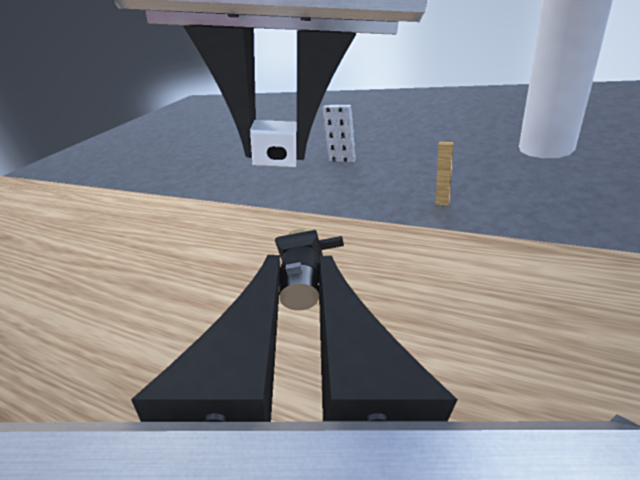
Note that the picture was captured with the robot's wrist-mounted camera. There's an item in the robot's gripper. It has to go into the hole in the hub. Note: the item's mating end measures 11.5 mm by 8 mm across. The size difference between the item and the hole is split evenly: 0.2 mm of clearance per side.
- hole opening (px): (276, 153)
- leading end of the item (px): (300, 236)
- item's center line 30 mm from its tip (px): (299, 281)
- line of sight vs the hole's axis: 25.2°
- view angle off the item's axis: 34.8°
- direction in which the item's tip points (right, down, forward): [-0.02, -0.59, 0.81]
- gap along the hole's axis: 69.5 mm
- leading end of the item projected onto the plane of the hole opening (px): (307, 165)
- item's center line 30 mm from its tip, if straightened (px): (295, 283)
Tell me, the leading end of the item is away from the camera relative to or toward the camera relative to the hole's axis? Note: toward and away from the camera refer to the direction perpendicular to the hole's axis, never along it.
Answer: away
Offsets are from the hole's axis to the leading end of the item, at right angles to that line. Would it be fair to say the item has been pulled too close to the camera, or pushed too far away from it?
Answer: pushed
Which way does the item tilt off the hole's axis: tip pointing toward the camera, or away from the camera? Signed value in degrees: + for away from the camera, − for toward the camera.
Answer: 2.2
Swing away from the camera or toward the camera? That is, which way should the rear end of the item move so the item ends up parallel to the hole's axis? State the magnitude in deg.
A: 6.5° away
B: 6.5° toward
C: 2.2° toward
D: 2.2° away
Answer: D
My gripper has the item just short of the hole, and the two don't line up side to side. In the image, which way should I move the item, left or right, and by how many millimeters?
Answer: Left, 18.7 mm
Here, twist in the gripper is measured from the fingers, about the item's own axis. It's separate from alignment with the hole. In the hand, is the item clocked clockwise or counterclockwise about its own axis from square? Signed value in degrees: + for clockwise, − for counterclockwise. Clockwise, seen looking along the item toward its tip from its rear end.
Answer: -14.4
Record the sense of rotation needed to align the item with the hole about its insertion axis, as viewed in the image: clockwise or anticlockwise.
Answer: clockwise
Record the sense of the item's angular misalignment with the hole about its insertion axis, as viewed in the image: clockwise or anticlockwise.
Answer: anticlockwise
